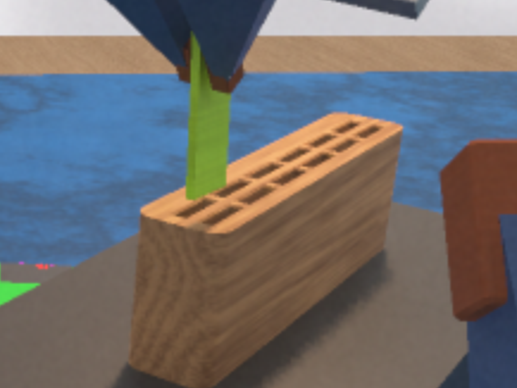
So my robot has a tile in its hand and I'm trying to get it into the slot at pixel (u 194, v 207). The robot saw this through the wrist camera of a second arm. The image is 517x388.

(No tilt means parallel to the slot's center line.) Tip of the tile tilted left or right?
Right
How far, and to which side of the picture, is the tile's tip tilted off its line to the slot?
3° to the right
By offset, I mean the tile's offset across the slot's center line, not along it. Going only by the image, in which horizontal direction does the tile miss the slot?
Rightward
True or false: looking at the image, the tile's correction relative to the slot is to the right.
False
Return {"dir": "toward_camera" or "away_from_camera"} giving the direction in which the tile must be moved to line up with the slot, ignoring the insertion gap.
{"dir": "away_from_camera"}
